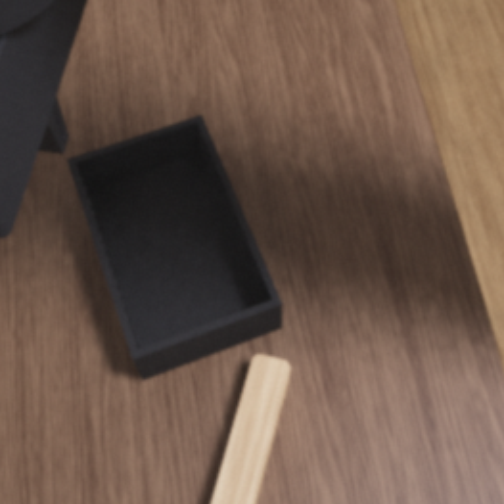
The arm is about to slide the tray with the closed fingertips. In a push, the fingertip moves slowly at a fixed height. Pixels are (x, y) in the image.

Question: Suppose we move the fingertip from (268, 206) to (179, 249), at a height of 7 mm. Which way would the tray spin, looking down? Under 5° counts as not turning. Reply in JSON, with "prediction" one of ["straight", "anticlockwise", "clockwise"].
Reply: {"prediction": "straight"}
